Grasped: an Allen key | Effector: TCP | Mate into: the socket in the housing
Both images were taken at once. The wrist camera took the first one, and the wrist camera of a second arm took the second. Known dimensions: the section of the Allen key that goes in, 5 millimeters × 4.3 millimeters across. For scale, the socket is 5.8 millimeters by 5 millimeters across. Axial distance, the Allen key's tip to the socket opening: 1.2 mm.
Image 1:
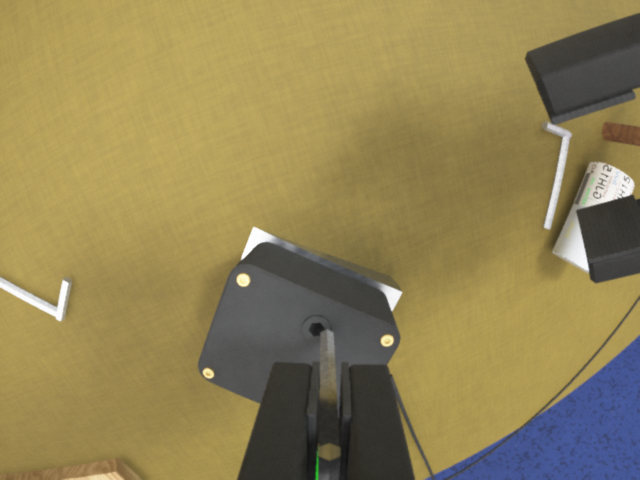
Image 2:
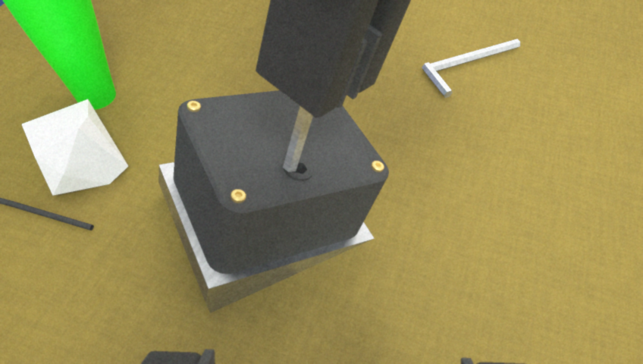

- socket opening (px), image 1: (316, 329)
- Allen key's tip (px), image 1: (326, 335)
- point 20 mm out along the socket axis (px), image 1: (313, 360)
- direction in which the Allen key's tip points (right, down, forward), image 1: [0.01, -0.21, 0.98]
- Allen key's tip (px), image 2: (289, 167)
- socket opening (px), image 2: (299, 167)
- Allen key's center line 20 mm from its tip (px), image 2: (303, 122)
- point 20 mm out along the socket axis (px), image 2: (314, 122)
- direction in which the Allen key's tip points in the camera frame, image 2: [-0.24, 0.64, 0.73]
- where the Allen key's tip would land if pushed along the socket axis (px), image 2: (289, 169)
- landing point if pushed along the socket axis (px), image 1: (327, 333)
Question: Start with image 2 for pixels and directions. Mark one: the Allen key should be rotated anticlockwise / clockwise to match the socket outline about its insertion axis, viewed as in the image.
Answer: clockwise
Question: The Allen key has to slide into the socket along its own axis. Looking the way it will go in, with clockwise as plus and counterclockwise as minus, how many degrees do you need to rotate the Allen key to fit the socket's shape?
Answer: +23°
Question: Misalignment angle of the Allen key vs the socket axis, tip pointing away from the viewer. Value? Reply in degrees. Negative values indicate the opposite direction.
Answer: 2
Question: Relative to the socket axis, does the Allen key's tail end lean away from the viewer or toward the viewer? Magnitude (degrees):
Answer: toward, 2 deg
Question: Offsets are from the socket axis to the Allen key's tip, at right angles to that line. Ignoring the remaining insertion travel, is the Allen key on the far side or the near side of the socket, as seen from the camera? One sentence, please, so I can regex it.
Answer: It is on the near side.
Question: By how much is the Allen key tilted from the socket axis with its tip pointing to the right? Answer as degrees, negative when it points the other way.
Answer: 1
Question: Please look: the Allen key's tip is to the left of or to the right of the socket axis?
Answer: left
